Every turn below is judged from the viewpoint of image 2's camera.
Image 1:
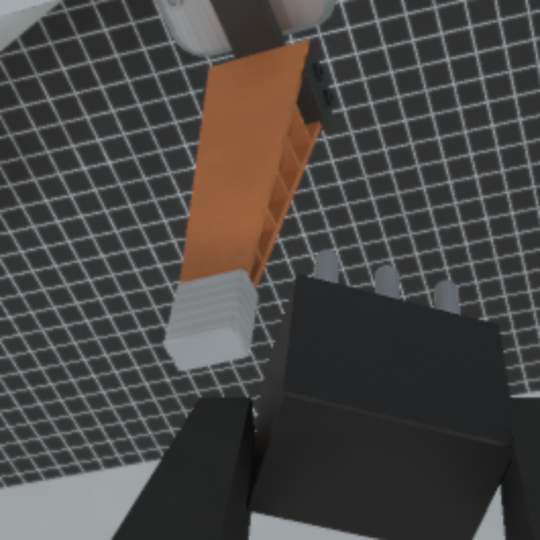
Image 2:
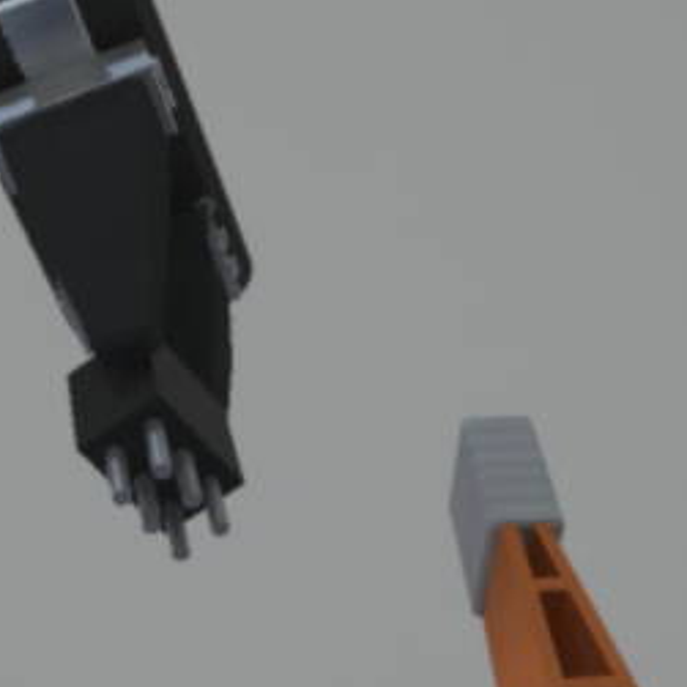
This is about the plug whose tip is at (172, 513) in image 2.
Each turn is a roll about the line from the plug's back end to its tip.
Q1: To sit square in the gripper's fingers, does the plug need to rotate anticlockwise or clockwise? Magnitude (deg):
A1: 17 deg clockwise
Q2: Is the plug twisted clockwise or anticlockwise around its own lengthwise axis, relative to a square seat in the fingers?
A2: anticlockwise
